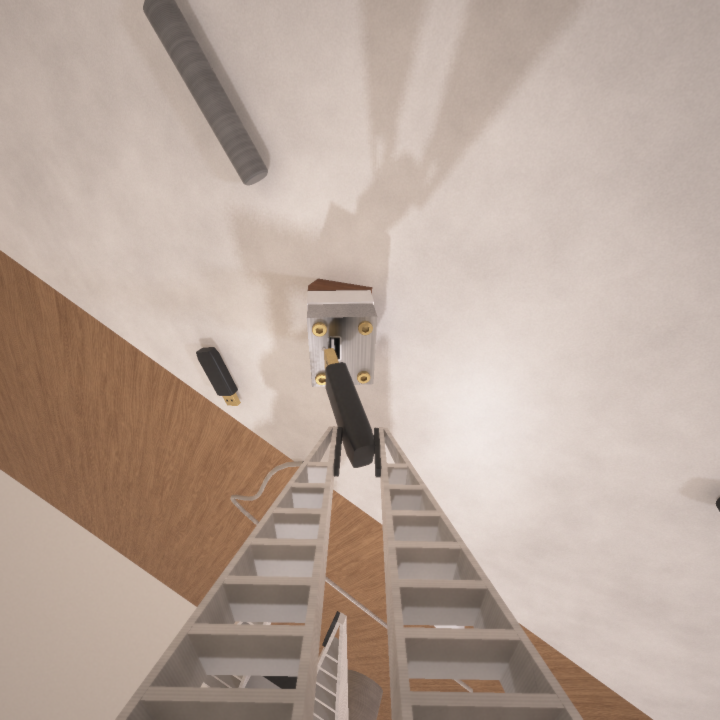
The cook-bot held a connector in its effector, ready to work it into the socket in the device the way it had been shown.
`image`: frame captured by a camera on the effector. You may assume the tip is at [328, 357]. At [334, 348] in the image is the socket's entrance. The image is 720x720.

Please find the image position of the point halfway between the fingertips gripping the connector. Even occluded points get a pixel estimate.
[358, 431]
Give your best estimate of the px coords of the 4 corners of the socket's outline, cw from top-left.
[329, 337], [339, 337], [340, 359], [329, 359]
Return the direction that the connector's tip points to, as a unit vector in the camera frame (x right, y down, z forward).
[-0.30, -0.69, 0.66]
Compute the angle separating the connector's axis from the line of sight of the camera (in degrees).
47°
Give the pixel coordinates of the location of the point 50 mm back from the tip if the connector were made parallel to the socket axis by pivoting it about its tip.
[331, 438]
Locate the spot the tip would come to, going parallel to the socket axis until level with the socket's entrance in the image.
[328, 349]
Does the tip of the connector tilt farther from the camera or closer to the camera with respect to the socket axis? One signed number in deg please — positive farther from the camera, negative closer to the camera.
-12
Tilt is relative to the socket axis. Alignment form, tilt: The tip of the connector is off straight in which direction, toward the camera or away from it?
The tip is off straight by 12° toward the camera.
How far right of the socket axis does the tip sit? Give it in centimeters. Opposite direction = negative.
-0.31
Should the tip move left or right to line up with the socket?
Right
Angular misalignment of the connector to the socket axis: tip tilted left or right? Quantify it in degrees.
Left, 12°
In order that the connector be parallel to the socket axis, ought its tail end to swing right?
No
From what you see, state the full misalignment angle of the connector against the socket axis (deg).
17°
